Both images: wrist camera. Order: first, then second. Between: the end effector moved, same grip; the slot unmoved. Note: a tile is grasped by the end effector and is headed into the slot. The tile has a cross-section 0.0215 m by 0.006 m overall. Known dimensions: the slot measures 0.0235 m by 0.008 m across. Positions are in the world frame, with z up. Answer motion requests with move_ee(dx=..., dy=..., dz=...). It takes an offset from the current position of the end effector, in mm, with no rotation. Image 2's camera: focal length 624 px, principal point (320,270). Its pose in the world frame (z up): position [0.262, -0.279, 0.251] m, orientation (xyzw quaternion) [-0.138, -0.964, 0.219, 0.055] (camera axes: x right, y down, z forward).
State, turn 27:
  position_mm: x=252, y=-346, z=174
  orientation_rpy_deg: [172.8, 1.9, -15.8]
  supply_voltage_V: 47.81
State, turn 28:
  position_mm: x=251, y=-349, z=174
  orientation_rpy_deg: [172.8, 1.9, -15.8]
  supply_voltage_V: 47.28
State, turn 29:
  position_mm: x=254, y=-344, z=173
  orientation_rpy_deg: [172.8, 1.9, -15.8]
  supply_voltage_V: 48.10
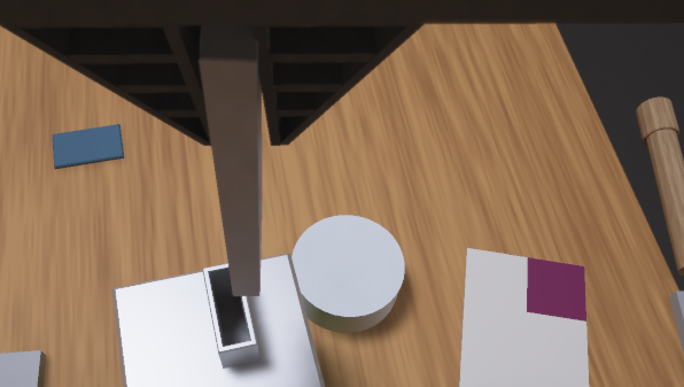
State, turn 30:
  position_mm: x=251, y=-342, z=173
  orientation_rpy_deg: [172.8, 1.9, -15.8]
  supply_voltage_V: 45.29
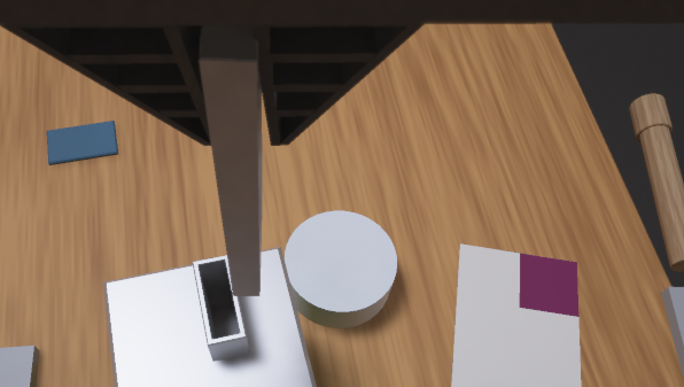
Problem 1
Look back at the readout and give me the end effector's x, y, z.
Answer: x=251, y=-342, z=173
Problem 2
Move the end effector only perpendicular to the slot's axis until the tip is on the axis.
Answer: move_ee(dx=9, dy=-6, dz=0)
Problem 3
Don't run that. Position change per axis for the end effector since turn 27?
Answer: x=-1, y=4, z=-1
